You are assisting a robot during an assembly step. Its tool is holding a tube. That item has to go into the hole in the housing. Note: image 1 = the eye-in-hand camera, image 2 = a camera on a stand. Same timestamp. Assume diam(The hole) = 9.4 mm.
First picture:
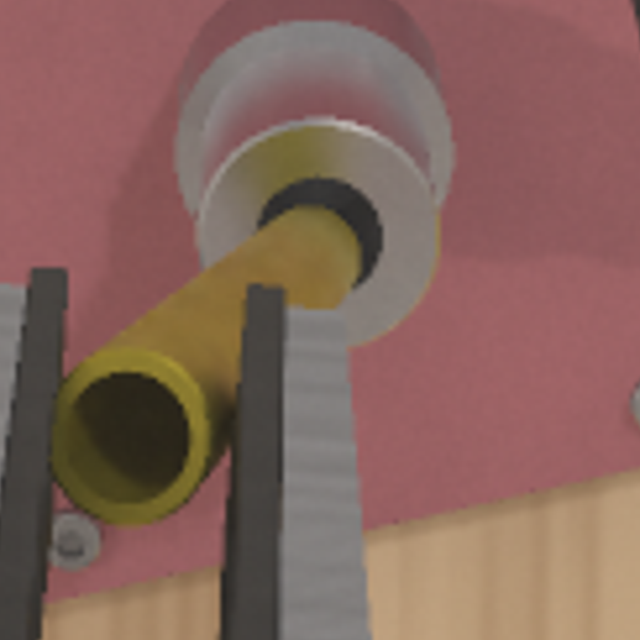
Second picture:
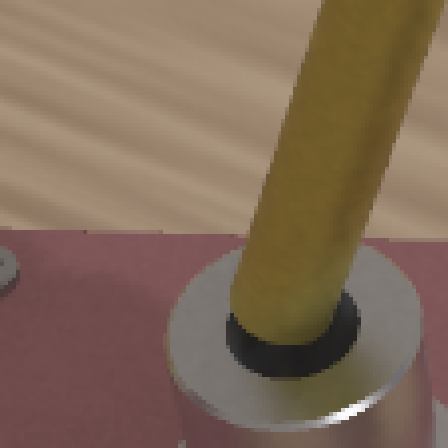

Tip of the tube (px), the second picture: [281, 303]
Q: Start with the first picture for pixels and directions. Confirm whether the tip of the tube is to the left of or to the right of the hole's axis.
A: Left
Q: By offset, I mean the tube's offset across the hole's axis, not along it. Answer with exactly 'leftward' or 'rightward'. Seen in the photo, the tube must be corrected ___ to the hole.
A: rightward
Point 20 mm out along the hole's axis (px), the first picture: [326, 354]
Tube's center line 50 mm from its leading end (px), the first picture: [232, 334]
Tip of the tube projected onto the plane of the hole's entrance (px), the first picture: [309, 251]
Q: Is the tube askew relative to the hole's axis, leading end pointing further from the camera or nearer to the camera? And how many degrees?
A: Further, 18°
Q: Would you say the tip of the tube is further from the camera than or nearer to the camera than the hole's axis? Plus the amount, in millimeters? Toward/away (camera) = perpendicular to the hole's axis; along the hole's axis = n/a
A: Further, 0.9 mm
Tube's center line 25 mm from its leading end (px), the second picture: [364, 57]
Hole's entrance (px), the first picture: [319, 238]
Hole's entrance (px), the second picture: [292, 326]
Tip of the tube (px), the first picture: [309, 258]
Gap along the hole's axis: 1.3 mm
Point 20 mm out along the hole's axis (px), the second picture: [259, 129]
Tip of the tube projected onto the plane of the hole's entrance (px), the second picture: [283, 316]
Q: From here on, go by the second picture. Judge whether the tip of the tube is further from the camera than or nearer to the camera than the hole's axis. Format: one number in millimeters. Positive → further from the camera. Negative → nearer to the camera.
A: +1.1
